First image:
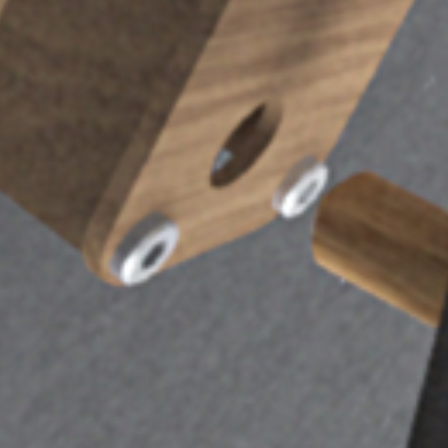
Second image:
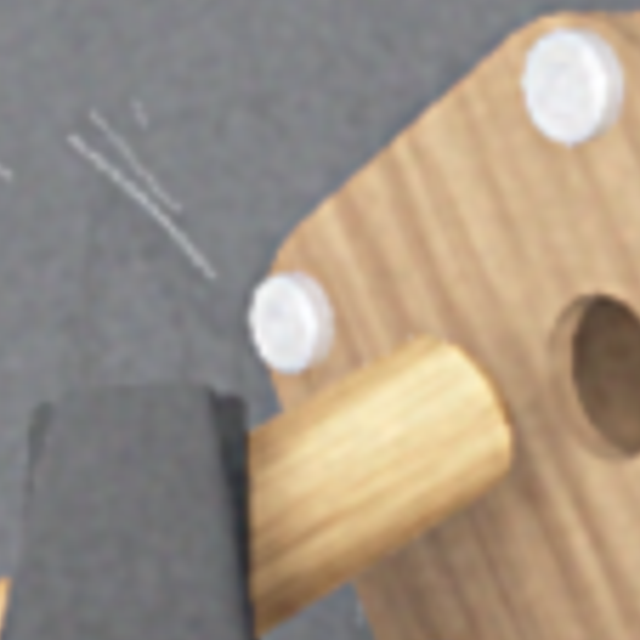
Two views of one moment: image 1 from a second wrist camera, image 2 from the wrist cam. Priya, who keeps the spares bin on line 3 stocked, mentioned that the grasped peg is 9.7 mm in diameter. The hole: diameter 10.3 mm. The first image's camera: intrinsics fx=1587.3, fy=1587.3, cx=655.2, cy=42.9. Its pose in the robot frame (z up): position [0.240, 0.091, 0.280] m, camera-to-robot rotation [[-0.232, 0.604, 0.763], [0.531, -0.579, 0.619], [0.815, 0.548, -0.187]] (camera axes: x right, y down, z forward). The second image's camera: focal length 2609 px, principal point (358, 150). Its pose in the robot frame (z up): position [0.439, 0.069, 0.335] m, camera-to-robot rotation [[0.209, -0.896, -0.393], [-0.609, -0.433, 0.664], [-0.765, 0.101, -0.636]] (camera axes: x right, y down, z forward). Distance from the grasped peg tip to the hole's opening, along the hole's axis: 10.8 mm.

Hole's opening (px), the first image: (247, 143)
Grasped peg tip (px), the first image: (335, 212)
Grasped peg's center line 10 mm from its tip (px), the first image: (416, 255)
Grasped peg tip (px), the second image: (475, 397)
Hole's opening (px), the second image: (605, 377)
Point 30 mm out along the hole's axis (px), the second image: (204, 466)
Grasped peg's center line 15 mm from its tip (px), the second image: (271, 524)
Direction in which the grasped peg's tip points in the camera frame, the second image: [0.76, -0.41, 0.50]
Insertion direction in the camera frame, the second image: [0.76, -0.10, 0.64]
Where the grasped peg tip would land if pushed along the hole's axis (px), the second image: (608, 368)
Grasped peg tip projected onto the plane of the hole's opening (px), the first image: (247, 147)
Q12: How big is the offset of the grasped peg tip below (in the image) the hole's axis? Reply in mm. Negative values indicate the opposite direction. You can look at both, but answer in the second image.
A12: -1
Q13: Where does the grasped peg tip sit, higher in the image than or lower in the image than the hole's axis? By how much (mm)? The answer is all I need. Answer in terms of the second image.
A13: Higher, 1 mm
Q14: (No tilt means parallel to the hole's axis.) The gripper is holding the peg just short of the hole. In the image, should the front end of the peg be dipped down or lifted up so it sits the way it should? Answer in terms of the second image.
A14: down
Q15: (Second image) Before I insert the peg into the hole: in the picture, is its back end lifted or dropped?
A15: Dropped
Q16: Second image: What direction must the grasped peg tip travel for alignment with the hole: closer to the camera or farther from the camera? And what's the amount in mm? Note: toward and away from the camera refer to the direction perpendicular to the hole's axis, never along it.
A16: 0 mm
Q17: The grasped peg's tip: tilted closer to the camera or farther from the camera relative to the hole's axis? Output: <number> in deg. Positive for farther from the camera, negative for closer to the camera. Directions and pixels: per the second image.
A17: -10
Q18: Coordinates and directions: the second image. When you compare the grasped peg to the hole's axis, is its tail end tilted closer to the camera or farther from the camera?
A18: Farther
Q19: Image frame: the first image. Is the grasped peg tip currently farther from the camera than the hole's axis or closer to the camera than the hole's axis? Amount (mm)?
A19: Farther, 1 mm
